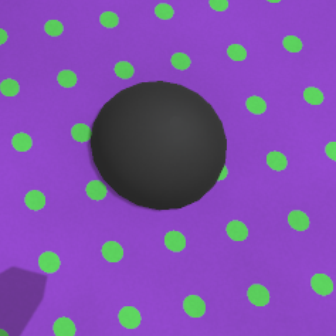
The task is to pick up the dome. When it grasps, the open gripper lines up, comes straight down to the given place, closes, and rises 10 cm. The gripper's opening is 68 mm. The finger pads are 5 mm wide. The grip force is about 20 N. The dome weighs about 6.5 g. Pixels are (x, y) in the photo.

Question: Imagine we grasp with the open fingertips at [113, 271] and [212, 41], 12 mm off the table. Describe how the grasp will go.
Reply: It slips out of the fingers as they lift.
